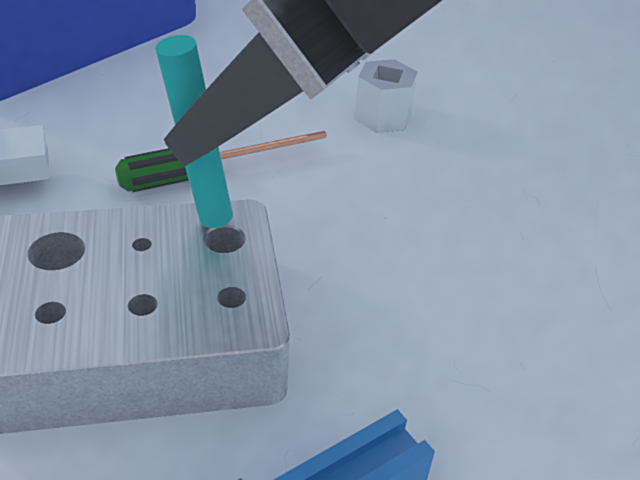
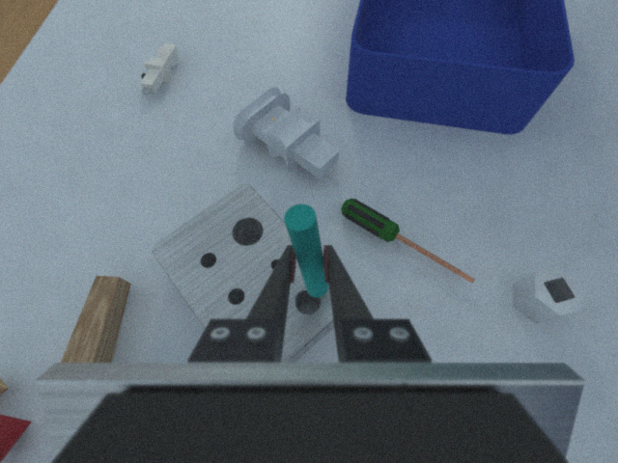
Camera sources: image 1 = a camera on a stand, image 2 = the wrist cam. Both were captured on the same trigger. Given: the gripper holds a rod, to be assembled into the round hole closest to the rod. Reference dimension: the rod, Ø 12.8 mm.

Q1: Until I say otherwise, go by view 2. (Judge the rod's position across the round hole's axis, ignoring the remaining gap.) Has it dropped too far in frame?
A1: No

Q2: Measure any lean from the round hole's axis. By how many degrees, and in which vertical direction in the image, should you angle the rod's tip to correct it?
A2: 6° up

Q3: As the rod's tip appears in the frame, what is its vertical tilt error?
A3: Tip tilted down

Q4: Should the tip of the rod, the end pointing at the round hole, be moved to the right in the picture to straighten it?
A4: No

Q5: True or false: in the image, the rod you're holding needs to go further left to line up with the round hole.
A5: True

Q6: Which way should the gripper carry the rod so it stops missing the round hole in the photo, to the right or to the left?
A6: It should carry it to the left.

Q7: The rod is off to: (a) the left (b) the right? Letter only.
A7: b
